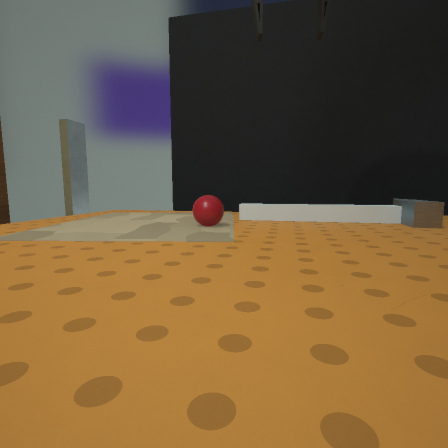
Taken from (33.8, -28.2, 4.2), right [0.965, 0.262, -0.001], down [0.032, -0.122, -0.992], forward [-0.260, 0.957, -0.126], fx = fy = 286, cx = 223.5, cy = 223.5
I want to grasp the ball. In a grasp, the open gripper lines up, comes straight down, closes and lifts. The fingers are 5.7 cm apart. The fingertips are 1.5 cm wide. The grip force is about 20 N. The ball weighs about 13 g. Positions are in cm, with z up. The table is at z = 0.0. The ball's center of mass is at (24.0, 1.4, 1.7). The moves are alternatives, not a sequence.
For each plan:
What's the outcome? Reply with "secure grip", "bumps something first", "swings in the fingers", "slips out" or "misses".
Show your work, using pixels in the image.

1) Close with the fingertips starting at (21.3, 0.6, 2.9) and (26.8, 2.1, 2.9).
Open fingertips: (182, 199) and (235, 199)
Their height above the table: 2.9 cm
Way in: clear.
The fingers overlap it by 0.5 cm from their tips.
They meet a corner or a slope.
That's too steep for friction to hold.
Answer: slips out

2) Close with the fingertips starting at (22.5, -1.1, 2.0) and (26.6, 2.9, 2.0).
Open fingertips: (187, 208) and (235, 207)
Their height above the table: 2.0 cm
Way in: clear.
The fingers overlap it by 1.4 cm from their tips.
Width at the pads: 3.2 cm
Once gripped, the pads press on it about 10° from head-on.
Weight: about 13 g
Center of mass: (208, 210), 0.7 cm horizontally from the middle of where it's gripped
The pads can hold that.
Answer: secure grip

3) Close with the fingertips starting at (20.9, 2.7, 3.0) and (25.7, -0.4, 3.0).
Open fingertips: (186, 198) and (218, 199)
Their height above the table: 3.0 cm
Way in: clear.
The fingers overlap it by 0.4 cm from their tips.
They meet a corner or a slope.
That's too steep for friction to hold.
Answer: slips out

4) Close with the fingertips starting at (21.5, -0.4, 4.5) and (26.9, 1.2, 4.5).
Open fingertips: (180, 184) and (234, 184)
Their height above the table: 4.5 cm
Way in: clear.
Between the pads: nothing. They close 1.1 cm short of it.
Answer: misses

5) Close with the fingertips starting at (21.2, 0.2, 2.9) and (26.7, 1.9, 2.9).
Open fingertips: (180, 200) and (233, 200)
Their height above the table: 2.9 cm
Way in: clear.
The fingers overlap it by 0.6 cm from their tips.
They meet a corner or a slope.
That's too steep for friction to hold.
Answer: slips out
